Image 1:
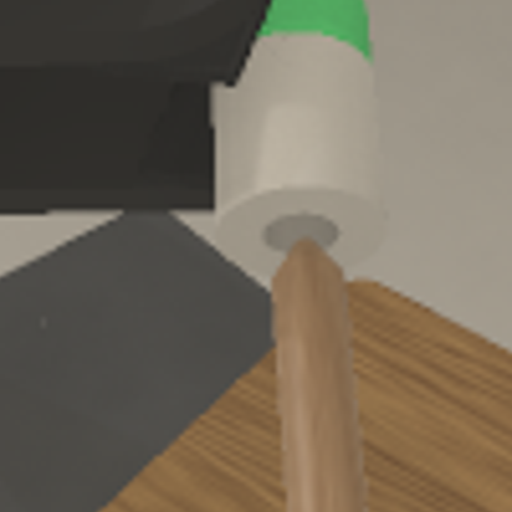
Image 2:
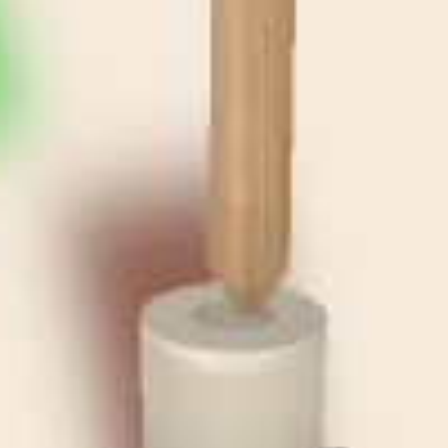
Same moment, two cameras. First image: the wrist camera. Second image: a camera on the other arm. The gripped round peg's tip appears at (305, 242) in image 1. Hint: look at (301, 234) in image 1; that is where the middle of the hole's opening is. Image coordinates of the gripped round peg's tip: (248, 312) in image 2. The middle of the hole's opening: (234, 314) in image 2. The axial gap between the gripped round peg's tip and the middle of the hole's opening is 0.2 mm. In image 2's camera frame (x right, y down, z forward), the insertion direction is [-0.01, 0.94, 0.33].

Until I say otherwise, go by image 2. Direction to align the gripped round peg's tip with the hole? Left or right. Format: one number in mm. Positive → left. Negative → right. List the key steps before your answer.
Tip at (248, 312), hole at (234, 314)
Gap along the axis ≈ 0.2 mm
Pushed straight in, it lands at (248, 313)
Its miss has a component of 14.4 px right
Scale that way ≈ 11.82 px/mm
Offset = 14.4 / 11.82 = 1.2 mm
Answer: 1.2
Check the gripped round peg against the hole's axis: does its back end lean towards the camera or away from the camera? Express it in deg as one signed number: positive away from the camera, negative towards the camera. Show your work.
If it were straight, the gripped round peg would be seen about 68° from end-on
It's seen about 70° from end-on
Its back end leans 70 - 68 = 2° away from the camera, so its tip points towards the camera
Answer: 2
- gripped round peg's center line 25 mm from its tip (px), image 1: (326, 493)
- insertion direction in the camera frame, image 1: [-0.06, -0.92, 0.39]
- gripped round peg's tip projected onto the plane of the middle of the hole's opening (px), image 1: (305, 241)
